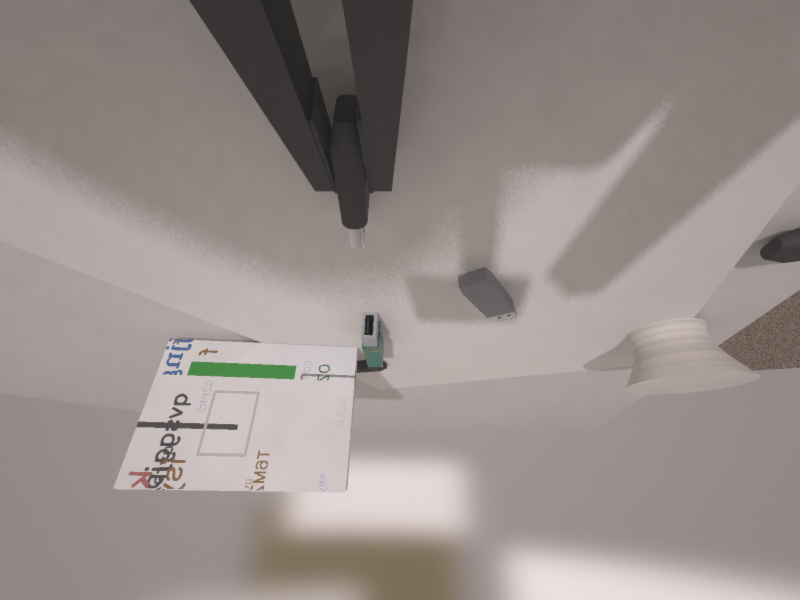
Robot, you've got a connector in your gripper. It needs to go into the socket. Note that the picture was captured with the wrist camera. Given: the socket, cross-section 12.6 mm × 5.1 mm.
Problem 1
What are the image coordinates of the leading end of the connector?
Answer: [358, 234]
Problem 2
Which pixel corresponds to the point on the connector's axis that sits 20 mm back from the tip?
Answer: [354, 190]
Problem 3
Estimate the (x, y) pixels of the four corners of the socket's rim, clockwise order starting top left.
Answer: [365, 315], [374, 315], [373, 335], [364, 335]
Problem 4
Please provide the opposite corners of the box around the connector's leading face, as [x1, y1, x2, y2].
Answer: [350, 221, 365, 248]
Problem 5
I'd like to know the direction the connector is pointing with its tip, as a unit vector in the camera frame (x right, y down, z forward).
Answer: [-0.04, 0.46, 0.89]
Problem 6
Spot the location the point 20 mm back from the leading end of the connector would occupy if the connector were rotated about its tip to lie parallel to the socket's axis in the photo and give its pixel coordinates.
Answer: [350, 190]
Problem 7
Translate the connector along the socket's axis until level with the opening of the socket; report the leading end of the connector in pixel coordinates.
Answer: [375, 324]
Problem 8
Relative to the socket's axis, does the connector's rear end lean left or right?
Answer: Right
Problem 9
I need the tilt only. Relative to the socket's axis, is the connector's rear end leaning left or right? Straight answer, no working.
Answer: Right
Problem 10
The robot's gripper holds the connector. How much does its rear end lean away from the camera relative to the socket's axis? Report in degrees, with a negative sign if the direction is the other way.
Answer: -1.0
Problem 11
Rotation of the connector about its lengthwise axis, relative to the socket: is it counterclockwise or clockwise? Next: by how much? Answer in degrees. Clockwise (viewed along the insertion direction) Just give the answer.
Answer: 0.0 degrees
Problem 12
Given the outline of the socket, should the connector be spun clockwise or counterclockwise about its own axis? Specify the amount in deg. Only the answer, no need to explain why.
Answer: 0.0 degrees
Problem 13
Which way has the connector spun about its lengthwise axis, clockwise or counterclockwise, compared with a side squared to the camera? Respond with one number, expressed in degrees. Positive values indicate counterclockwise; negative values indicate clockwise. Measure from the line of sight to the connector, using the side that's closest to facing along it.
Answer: -8.5
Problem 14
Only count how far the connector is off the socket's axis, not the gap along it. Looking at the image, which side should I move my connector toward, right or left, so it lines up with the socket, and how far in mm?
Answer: Left, 3.5 mm
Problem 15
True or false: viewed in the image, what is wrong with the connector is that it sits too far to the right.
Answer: True
